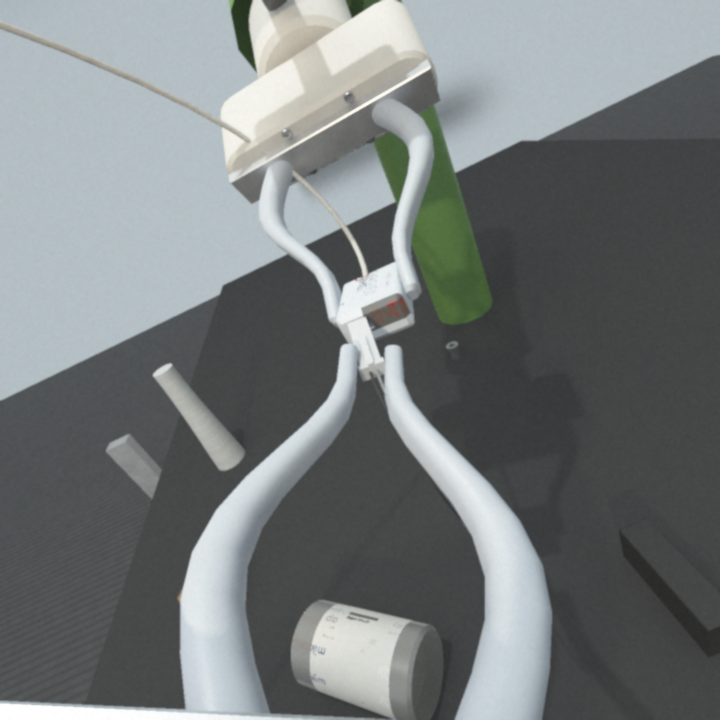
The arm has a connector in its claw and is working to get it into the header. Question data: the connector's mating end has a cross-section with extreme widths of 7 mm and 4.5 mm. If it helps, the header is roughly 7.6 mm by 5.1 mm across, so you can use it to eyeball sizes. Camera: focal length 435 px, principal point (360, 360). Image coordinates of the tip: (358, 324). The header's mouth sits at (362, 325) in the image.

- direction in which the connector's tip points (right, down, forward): [-0.17, -0.57, 0.80]
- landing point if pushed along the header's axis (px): (358, 319)
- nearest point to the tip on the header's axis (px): (362, 330)
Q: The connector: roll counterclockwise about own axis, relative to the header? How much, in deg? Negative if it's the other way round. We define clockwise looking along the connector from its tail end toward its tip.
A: -8
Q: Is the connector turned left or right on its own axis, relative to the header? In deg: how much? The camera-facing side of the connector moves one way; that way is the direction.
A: 8° right
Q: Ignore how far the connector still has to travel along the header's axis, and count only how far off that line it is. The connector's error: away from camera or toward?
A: Toward the camera.
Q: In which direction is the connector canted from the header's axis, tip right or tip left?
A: left
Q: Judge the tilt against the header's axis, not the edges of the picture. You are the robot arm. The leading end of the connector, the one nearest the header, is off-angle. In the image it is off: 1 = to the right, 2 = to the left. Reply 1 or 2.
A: 2
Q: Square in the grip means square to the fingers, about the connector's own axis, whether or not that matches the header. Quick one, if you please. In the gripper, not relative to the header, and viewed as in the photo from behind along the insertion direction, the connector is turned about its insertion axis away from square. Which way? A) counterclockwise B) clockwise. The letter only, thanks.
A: A
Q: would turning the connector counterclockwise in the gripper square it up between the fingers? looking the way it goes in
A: no
